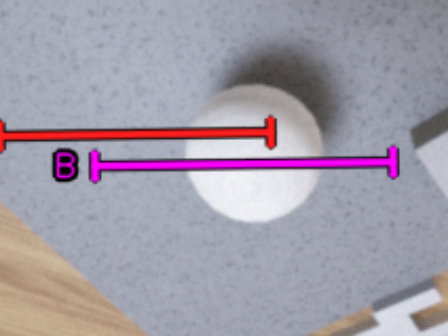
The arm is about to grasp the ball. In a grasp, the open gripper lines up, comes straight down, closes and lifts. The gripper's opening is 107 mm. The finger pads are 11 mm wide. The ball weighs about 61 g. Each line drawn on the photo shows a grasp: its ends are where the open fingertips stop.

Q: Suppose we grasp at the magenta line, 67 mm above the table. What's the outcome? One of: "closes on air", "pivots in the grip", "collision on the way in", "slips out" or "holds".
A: closes on air
